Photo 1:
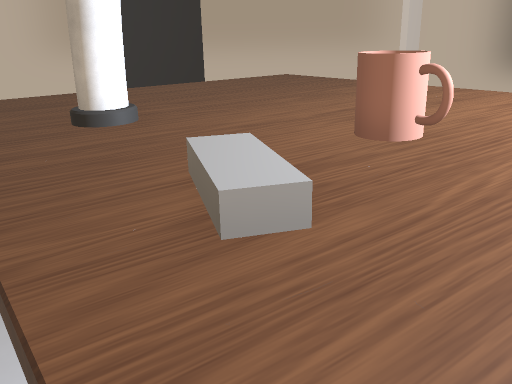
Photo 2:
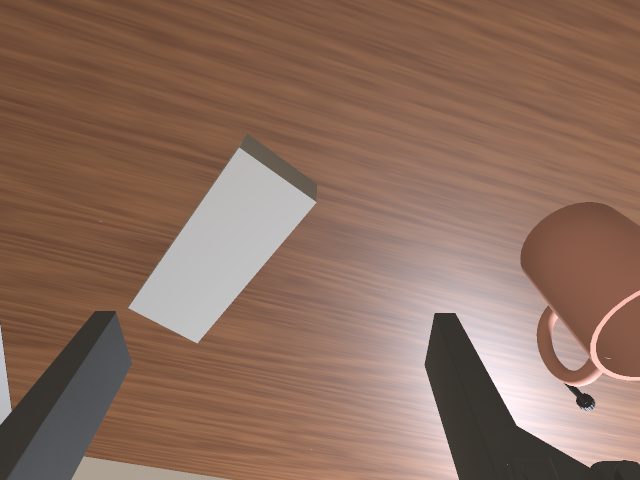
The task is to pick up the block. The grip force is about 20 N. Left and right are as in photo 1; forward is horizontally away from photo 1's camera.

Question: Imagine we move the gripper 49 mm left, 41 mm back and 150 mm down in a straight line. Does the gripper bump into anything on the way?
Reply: No
